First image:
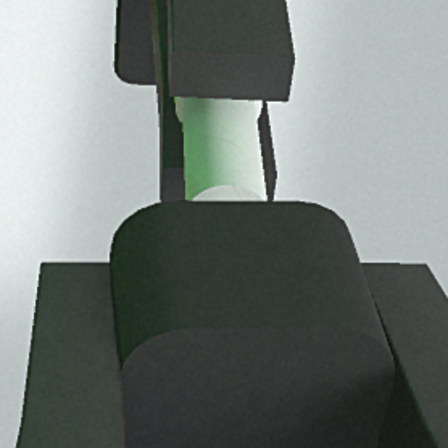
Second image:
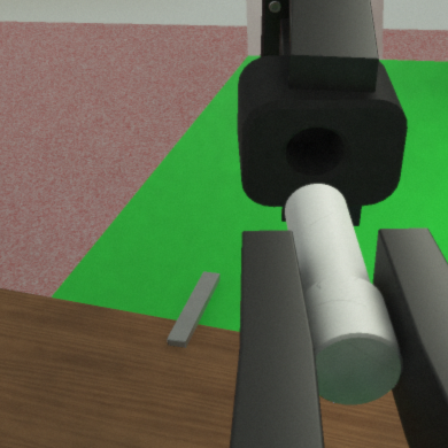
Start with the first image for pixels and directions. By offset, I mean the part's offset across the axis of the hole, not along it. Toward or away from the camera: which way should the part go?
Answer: Toward the camera
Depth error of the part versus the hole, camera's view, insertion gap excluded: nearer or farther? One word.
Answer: farther
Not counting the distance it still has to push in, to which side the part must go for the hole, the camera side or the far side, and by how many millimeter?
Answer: To the camera side, 4.3 mm.
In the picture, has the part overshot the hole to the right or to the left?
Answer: It has overshot to the right.
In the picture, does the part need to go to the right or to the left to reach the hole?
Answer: It needs to go to the left.
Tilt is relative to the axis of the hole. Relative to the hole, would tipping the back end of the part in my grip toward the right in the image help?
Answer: No
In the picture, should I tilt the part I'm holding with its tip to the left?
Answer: No
